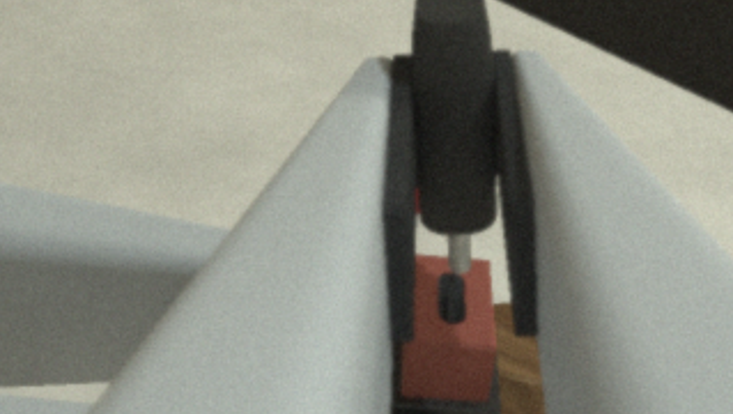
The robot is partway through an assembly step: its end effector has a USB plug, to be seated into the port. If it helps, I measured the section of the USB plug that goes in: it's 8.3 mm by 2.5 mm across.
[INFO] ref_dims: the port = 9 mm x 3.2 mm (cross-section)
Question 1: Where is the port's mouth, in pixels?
[451, 297]
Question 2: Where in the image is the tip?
[459, 250]
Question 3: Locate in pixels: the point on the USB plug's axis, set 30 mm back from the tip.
[450, 12]
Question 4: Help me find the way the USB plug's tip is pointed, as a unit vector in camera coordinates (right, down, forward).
[0.03, 0.88, 0.48]
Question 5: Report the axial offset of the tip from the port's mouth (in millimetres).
7.0 mm
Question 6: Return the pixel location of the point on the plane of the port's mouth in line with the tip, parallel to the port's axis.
[452, 299]
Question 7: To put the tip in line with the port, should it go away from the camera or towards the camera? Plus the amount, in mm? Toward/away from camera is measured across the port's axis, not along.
Away, 0.3 mm
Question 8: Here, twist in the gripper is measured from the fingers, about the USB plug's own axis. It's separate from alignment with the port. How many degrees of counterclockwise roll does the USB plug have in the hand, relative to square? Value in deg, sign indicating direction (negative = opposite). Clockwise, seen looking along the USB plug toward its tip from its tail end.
0
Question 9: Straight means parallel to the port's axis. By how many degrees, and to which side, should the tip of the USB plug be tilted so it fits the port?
9° to the left
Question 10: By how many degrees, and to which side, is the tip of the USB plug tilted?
9° to the right
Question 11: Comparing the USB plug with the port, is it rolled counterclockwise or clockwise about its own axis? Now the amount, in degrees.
0°
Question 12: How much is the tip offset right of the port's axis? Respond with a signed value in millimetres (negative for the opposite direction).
0.1
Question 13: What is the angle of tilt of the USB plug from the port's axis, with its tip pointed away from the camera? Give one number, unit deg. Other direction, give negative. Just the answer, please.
1
